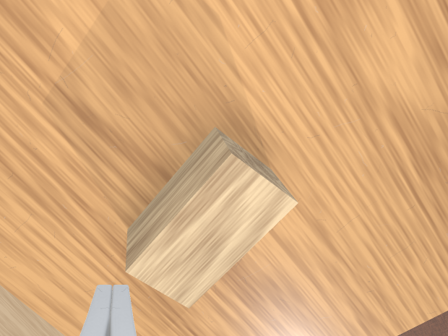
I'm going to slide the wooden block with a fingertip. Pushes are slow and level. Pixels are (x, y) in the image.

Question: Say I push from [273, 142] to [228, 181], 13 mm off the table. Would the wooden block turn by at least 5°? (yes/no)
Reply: no
